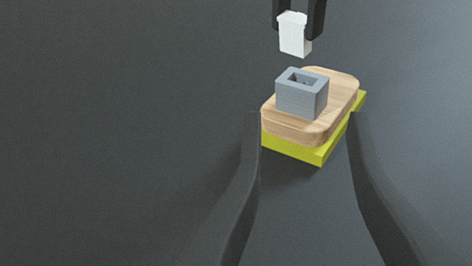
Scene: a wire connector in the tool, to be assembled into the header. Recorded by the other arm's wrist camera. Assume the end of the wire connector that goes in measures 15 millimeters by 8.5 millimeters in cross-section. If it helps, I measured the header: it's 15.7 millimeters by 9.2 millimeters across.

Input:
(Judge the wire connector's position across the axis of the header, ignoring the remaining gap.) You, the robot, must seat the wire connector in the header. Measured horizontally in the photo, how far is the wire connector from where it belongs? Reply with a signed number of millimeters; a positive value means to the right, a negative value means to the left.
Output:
-4 mm
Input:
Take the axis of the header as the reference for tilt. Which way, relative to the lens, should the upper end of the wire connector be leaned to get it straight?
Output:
Away from the lens
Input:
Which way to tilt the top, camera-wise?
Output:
Away from the camera.
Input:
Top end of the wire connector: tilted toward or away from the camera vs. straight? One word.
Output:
toward
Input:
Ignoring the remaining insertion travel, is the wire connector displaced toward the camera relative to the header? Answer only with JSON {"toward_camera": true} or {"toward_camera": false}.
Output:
{"toward_camera": false}
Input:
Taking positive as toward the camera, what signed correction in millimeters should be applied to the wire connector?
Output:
+7 mm
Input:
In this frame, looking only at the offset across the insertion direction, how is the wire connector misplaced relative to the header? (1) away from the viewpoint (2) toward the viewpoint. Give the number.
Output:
1
